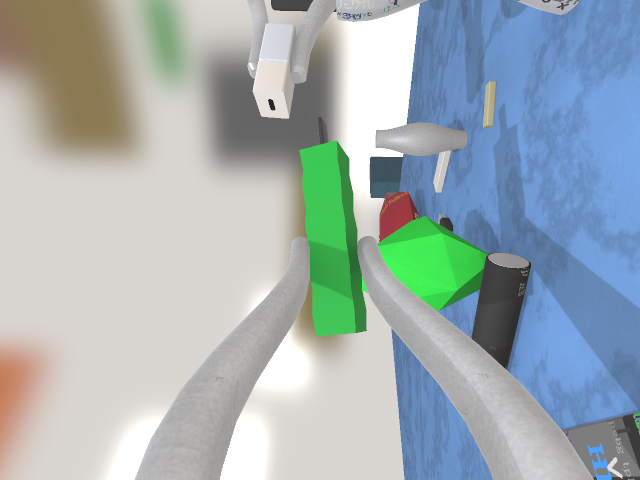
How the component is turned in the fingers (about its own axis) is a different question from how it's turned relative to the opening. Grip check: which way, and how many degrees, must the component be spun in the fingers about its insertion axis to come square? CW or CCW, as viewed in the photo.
CW 21°
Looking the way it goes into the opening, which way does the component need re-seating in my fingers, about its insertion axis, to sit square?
Clockwise
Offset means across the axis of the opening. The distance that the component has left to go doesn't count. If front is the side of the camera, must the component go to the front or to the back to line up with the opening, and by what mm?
To the back, 23.1 mm.
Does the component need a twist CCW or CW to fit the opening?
It needs a 17° twist CW.
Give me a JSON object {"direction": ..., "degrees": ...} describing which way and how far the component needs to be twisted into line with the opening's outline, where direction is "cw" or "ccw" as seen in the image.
{"direction": "cw", "degrees": 17}
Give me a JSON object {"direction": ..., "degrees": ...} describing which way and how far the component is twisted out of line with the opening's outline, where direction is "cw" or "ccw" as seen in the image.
{"direction": "ccw", "degrees": 17}
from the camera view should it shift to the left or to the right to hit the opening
to the left
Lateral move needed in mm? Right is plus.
-23.5 mm
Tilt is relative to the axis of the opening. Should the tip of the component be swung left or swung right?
It should be swung right.
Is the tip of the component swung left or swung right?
It's swung left.
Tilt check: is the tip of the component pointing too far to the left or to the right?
left
